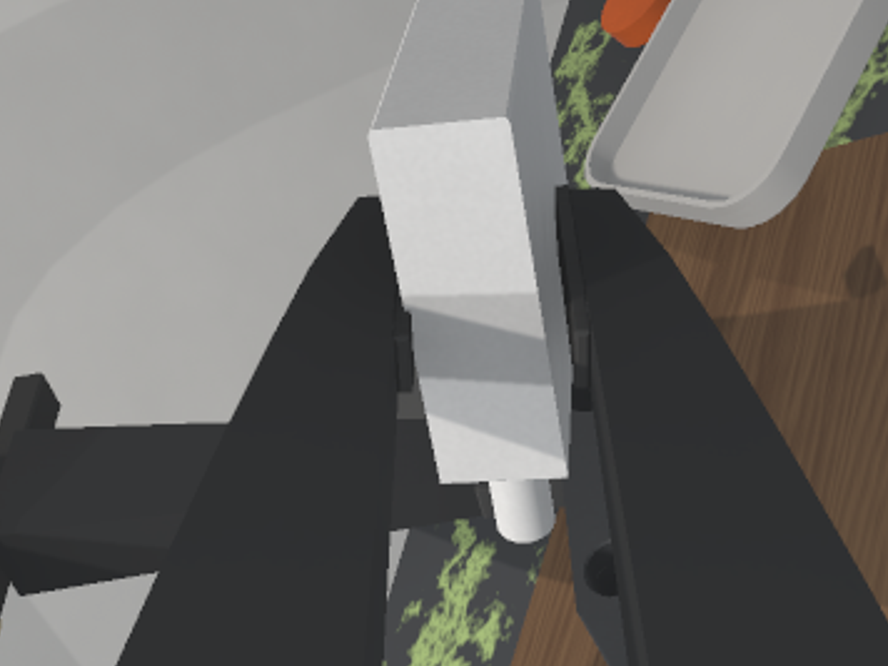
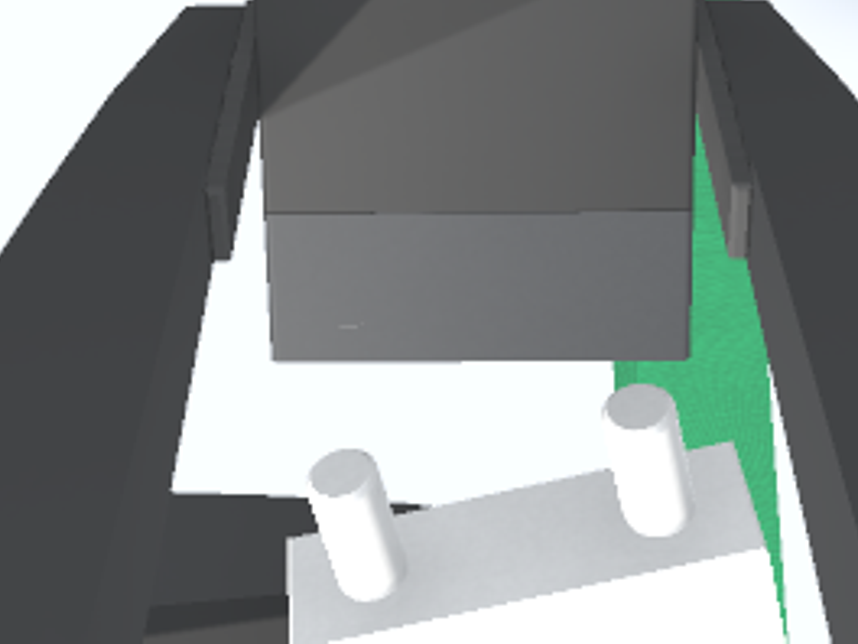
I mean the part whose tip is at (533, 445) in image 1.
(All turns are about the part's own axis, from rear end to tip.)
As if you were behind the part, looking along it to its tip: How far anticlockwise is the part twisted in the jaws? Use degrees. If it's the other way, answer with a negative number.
-6
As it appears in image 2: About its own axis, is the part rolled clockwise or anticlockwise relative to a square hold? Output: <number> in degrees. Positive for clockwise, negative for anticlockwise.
-6
